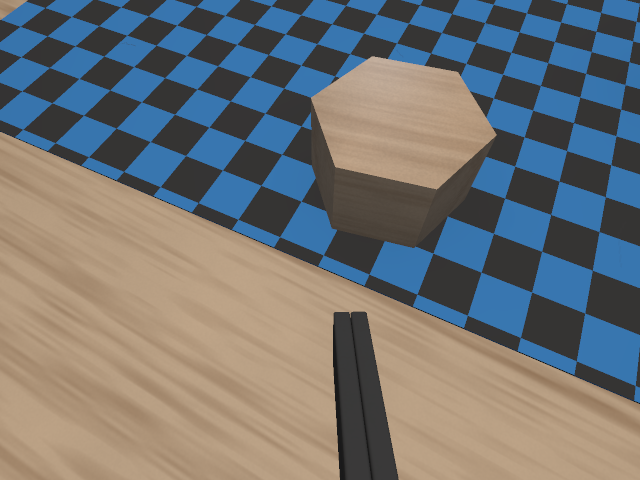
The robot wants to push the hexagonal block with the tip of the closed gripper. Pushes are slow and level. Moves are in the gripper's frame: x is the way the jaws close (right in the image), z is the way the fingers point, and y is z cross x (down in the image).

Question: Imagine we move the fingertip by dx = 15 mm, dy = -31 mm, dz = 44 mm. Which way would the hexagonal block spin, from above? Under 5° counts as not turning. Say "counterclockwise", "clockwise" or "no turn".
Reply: no turn
